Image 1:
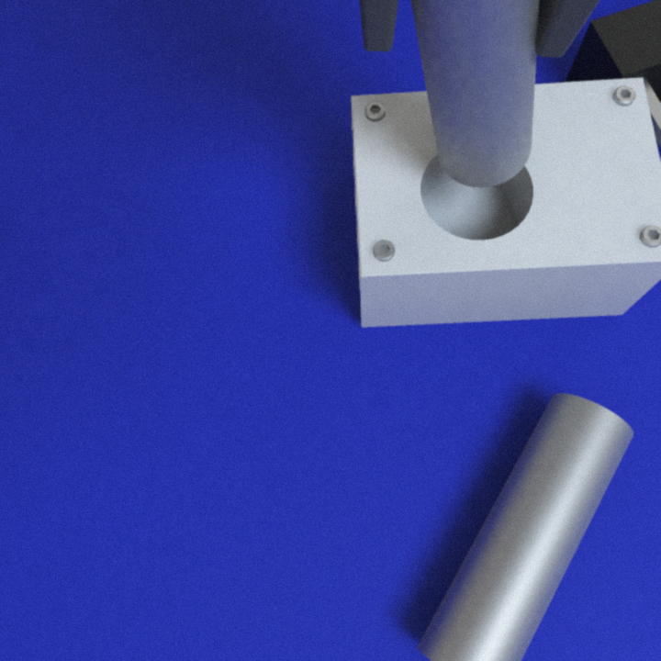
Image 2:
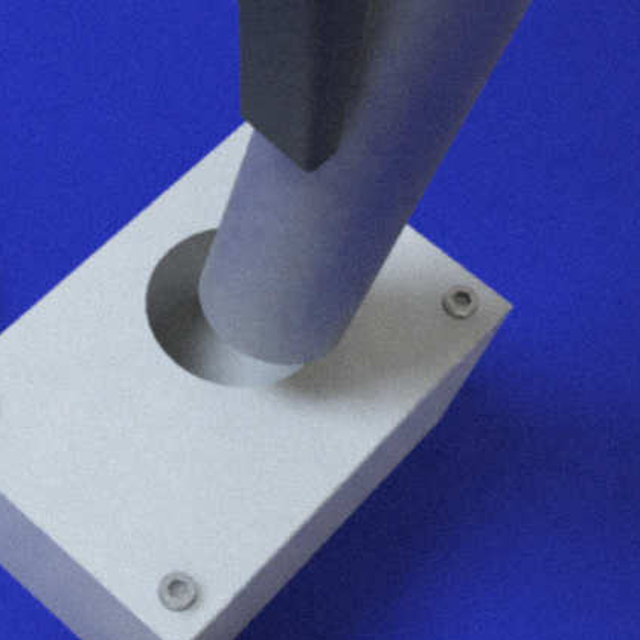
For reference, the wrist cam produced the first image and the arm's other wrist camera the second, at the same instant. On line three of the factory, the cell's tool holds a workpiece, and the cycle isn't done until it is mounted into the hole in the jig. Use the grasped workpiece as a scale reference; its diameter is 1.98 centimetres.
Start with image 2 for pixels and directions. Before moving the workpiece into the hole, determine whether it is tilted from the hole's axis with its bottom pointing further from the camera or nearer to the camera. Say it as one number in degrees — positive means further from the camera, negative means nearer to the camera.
-9.0
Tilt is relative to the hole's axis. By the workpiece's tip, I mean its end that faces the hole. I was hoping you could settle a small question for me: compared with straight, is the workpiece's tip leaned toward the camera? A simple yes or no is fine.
Yes
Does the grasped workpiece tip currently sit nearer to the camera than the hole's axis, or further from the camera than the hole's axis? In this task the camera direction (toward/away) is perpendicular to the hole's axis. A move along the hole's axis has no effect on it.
nearer
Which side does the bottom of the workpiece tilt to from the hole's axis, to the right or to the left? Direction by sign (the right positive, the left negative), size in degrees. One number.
-6.5
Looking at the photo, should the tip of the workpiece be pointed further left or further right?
It should be pointed further right.
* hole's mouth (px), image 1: (476, 189)
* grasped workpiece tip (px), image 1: (483, 147)
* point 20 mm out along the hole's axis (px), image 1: (492, 138)
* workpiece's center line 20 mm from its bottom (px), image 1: (480, 87)
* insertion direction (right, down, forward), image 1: [0.06, 0.31, 0.95]
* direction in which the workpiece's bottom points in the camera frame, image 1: [0.25, 0.31, 0.92]
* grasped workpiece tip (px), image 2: (274, 301)
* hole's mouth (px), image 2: (237, 304)
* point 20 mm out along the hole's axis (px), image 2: (258, 213)
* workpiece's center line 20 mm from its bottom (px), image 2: (325, 187)
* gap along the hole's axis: 0.81 cm
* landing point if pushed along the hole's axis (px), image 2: (264, 334)
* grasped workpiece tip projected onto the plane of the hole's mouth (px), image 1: (478, 167)
